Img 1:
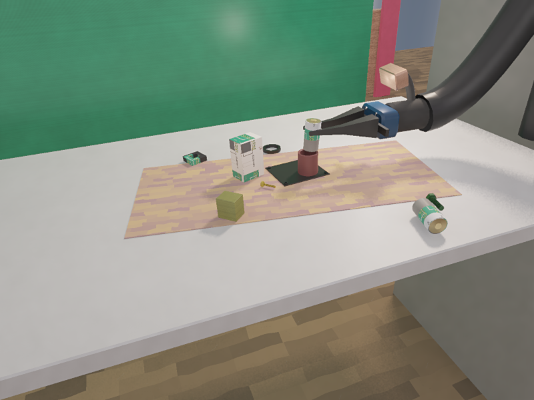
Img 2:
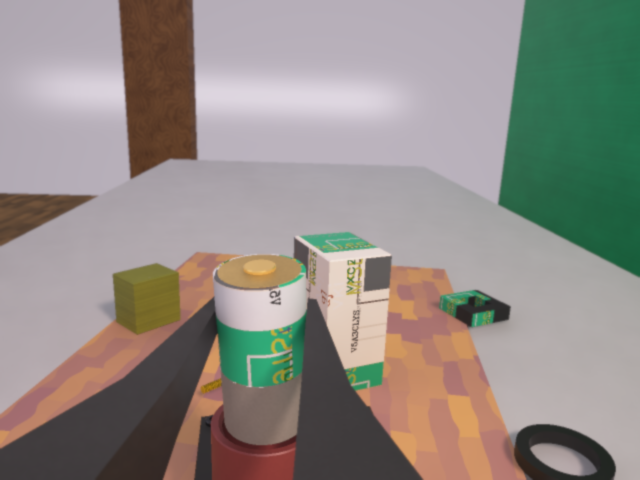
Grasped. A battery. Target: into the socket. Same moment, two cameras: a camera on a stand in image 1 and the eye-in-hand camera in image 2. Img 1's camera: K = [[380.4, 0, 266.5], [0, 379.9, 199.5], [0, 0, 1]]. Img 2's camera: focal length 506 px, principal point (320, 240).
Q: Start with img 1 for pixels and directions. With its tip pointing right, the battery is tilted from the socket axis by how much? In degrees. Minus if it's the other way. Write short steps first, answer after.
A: Tip at (310, 148)
50 mm back along its center line: (313, 120)
If it were straight, that would be at (310, 120)
The difference has a component of 2.4 px right
At about 0.62 px/mm, that's 2.4 / 0.62 = 3.9 mm
Its top leans asin(3.9 / 50) = 4° that way, so its tip points left
=> -4
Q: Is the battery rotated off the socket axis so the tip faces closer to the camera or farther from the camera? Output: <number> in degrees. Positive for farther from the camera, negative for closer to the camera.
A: +1
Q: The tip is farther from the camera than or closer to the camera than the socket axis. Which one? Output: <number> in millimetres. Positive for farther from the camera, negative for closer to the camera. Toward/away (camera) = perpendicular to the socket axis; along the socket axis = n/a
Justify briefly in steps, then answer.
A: Img 1: tip at (310, 148), socket at (307, 151)
Img 2: tip at (266, 416), socket at (265, 418)
Let g be the gap along the axis, d the offset away from img 1's camera, and s the offset to the right in img 1
s ≈ 4.6 mm
In img 1 it looks 5.4 mm out along the axis: 0.91 g + 0.4 d = 5.4
In img 2 it looks 0.4 mm across the axis (right is positive): 0.89 d - 0.45 s = 0.4
Solving: g = 4.7 mm, d = 2.8 mm
=> +2.8
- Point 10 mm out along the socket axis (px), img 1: (307, 146)
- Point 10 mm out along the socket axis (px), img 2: (265, 391)
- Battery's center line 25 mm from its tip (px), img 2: (263, 347)
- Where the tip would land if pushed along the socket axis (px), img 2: (266, 429)
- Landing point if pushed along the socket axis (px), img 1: (310, 151)
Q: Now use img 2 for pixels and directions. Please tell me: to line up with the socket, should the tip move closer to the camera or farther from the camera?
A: Farther
